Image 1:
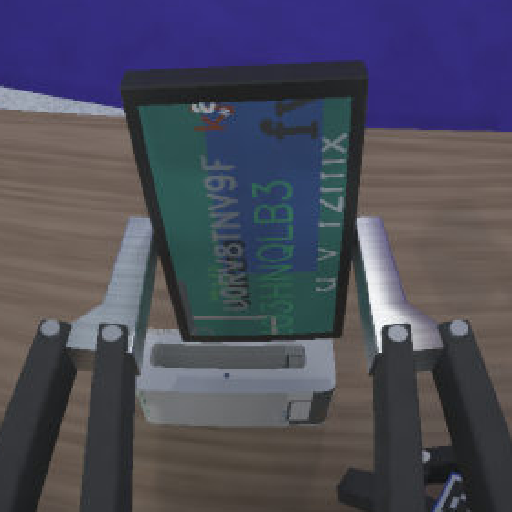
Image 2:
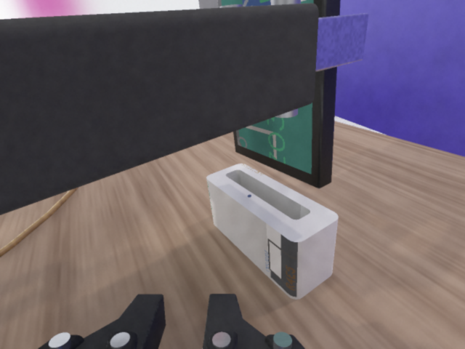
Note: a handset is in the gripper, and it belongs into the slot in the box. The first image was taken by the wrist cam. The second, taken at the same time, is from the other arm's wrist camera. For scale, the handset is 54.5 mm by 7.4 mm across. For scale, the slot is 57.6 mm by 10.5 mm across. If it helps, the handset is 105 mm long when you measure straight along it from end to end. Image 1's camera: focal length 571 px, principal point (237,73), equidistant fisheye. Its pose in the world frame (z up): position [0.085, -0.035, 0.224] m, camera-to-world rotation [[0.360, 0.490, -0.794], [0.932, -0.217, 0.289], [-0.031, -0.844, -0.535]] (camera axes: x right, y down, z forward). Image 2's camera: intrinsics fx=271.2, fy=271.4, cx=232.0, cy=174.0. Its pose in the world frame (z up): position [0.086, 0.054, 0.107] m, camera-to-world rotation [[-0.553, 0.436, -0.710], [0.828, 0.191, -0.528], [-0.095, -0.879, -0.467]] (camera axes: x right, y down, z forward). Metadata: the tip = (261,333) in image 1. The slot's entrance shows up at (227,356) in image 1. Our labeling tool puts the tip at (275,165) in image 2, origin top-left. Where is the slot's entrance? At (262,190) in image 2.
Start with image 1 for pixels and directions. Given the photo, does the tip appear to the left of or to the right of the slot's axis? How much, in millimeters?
12 mm right
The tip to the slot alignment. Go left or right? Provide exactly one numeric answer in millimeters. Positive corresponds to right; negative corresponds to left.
-12
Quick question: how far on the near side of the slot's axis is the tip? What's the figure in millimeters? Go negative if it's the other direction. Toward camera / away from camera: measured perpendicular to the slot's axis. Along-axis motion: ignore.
+2
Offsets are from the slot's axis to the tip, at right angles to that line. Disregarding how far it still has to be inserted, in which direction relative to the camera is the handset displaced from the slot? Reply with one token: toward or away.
toward
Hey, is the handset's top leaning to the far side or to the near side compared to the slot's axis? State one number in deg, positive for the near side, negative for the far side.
0
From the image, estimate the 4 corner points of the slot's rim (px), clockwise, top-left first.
(152,342), (305,344), (306,368), (148,366)
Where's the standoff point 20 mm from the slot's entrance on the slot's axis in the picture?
(225,329)
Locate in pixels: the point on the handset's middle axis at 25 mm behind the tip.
(258,292)
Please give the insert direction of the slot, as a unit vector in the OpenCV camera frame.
[0.03, 0.84, 0.54]
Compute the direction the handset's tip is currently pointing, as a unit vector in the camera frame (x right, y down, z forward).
[0.07, 0.84, 0.54]
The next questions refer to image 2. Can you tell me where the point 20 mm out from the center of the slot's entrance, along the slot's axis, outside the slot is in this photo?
(260,154)
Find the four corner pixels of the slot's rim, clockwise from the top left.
(223,174), (238,168), (312,211), (295,221)
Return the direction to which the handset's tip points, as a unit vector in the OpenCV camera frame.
[0.12, 0.89, 0.44]
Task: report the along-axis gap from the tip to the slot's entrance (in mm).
20
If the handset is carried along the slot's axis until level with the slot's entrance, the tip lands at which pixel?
(276,201)
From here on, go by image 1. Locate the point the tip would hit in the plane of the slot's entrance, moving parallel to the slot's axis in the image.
(261,360)
